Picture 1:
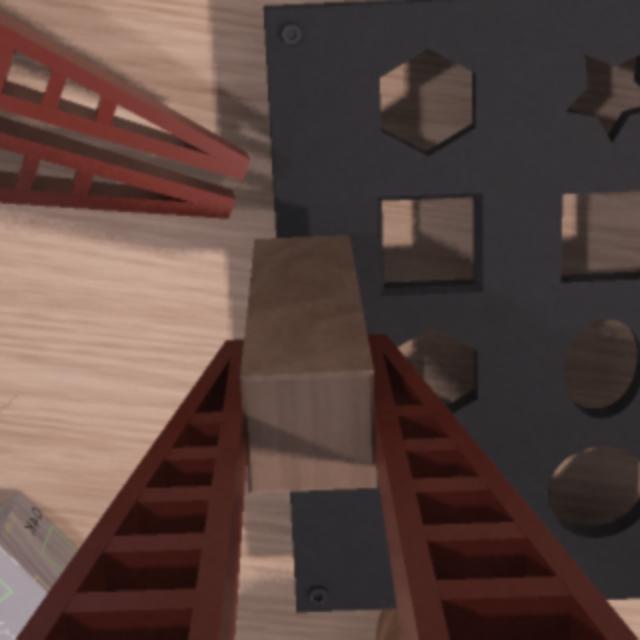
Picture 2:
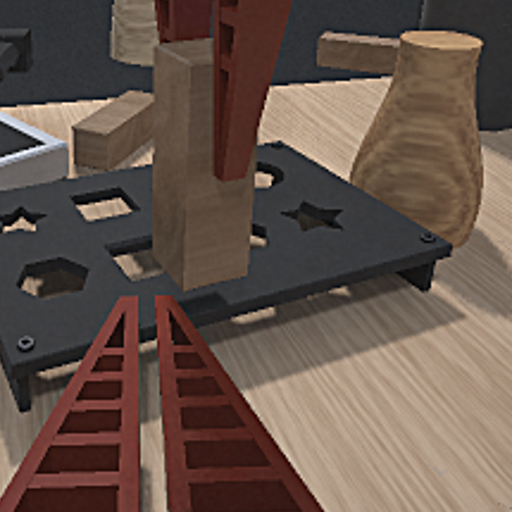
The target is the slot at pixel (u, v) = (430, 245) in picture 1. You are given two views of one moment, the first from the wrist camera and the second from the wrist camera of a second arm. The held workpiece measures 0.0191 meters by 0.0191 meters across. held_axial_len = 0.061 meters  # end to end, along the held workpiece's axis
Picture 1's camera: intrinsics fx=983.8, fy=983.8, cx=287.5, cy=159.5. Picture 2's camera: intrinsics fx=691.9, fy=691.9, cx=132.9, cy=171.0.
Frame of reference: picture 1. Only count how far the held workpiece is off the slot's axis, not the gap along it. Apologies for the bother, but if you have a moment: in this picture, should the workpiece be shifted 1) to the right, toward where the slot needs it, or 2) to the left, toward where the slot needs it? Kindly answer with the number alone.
1
